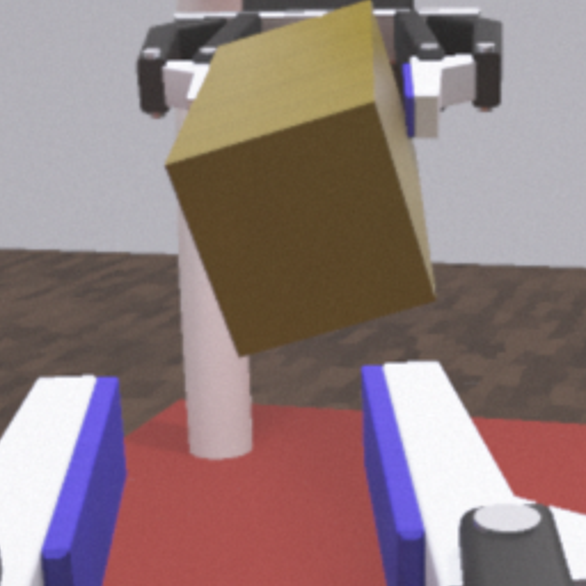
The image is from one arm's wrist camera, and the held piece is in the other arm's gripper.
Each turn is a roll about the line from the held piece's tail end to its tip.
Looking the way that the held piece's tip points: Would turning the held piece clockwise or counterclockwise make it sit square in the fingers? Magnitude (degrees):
16° counterclockwise
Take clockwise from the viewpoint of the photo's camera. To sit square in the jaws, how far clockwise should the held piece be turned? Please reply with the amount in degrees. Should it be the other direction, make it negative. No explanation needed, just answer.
16
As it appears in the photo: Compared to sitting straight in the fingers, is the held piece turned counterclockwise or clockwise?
counterclockwise
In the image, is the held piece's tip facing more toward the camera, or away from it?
toward
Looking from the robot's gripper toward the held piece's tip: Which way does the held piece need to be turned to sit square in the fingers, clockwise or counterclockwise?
counterclockwise
